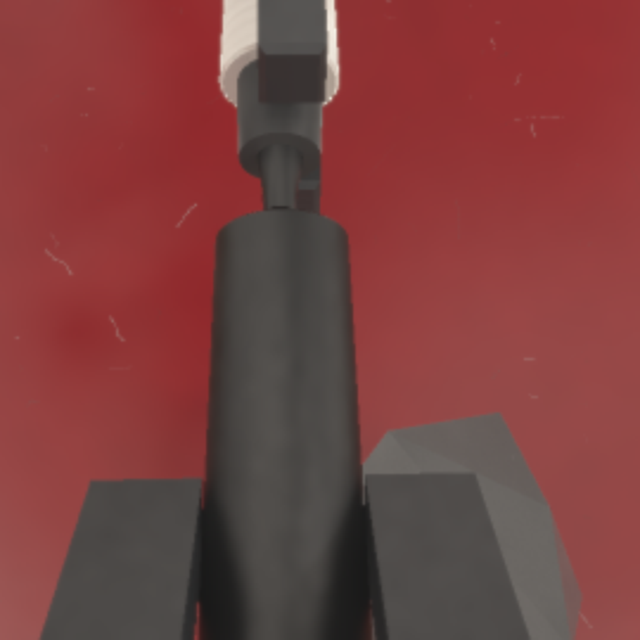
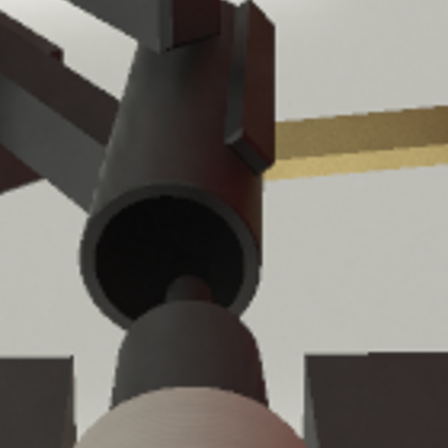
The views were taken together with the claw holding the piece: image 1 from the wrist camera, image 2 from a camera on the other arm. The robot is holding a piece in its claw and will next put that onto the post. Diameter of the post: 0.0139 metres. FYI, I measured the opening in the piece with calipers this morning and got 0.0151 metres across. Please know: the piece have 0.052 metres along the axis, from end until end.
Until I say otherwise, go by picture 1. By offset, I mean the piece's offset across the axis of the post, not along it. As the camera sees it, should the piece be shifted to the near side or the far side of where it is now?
the far side
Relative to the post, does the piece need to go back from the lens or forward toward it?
Back from the lens, 1.9 mm.
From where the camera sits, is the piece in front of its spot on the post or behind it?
in front
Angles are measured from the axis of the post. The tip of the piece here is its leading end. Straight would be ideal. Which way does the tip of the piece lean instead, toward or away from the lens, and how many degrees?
Toward the lens, 4°
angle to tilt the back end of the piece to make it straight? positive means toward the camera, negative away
+4°
